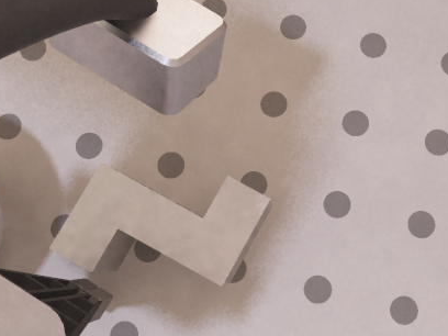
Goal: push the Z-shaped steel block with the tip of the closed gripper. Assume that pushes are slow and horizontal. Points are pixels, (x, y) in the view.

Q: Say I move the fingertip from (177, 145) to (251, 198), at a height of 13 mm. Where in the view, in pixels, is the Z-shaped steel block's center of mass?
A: (169, 225)

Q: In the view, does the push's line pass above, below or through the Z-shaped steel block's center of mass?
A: Above it

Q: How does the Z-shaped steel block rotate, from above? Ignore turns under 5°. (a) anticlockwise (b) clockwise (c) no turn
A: b
